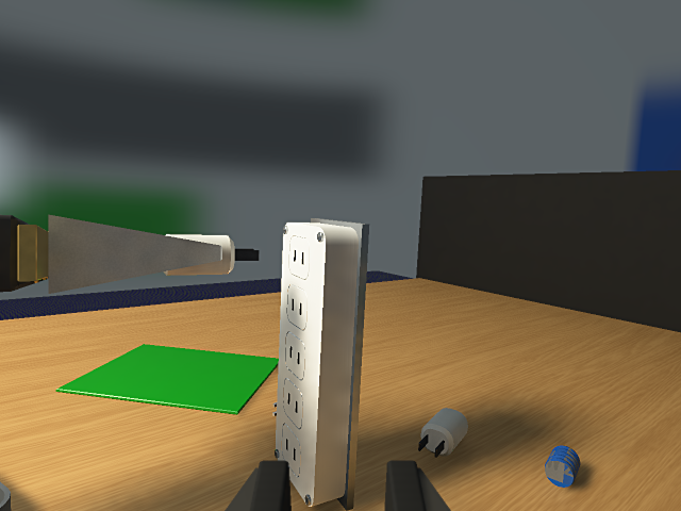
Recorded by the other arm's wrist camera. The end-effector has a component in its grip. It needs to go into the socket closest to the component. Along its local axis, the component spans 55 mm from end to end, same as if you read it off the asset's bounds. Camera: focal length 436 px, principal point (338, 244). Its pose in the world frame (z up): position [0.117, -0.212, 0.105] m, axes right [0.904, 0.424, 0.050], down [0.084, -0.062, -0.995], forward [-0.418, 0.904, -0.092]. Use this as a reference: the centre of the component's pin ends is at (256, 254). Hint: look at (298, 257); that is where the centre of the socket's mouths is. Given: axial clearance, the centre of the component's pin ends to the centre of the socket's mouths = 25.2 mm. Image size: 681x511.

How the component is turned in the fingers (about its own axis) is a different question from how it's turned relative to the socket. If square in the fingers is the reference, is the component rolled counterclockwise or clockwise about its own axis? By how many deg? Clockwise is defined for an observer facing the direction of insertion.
5.5° clockwise
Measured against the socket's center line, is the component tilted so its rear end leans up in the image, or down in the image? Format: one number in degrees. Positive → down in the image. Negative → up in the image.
-0.5
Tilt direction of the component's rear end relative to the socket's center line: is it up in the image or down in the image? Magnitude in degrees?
0.5° up
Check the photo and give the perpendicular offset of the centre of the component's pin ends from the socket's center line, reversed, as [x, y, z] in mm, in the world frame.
[6.1, -4.5, -0.9]
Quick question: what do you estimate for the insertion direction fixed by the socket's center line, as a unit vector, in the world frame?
[0.59, 0.81, 0.00]
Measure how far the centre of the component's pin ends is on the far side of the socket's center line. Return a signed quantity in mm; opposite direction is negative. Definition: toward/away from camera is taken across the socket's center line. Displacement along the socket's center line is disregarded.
7.5
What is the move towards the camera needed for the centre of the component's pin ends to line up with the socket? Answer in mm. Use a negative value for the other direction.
7.5
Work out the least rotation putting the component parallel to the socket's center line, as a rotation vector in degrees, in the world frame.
[0, 0, 4]
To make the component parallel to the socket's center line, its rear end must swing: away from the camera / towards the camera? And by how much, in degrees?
3.5° towards
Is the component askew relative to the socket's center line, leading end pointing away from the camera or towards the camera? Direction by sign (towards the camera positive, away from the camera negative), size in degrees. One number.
3.5
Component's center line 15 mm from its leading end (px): (231, 254)
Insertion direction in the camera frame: [0.88, 0.00, 0.48]
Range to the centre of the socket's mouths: 27.6 cm
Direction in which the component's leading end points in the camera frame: [0.91, 0.01, 0.42]
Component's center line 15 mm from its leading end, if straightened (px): (232, 254)
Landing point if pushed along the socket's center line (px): (294, 254)
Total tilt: 3.6°
